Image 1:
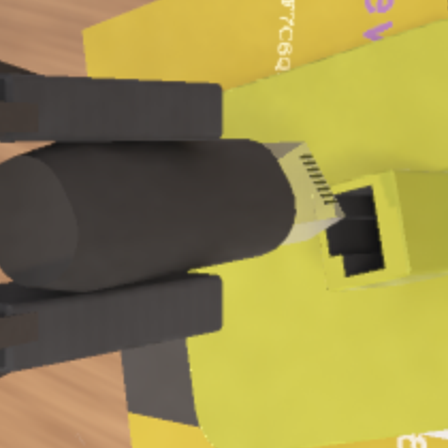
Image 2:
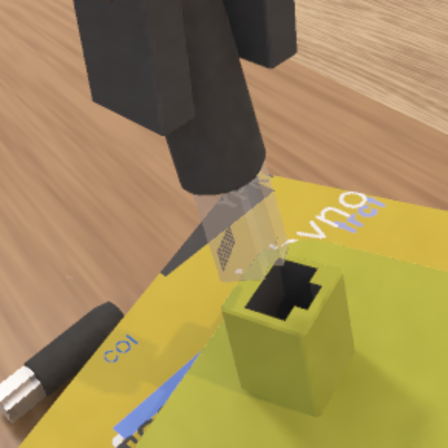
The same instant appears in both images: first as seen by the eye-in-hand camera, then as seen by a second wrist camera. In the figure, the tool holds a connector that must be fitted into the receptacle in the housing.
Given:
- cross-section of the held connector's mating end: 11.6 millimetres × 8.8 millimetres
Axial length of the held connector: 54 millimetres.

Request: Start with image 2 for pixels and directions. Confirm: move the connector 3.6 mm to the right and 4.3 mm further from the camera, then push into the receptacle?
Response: Not yet. Tilt the connector's rear end 4° to the right and 10° nearer to the camera, pivoting on its tip. Roll it 18° clockwise, as seen from its rear end. Then make that move, and guide it straight in.

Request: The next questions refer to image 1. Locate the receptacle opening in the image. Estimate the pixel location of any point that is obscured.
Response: (358, 231)

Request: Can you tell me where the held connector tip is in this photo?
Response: (307, 190)

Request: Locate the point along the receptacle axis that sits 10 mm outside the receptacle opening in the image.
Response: (315, 232)

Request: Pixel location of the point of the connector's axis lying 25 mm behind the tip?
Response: (203, 202)

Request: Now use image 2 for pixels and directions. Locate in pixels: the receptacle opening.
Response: (281, 287)

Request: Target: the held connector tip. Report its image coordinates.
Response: (251, 258)

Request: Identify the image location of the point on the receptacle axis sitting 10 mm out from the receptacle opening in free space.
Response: (271, 240)

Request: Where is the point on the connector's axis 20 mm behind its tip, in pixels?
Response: (215, 140)

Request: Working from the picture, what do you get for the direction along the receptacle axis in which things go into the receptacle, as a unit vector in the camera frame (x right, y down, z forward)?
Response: [0.24, 0.86, 0.45]

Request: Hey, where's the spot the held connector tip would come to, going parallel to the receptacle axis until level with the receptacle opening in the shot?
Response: (262, 311)

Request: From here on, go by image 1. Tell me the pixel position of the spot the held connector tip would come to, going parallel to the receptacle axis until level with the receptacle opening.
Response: (355, 191)
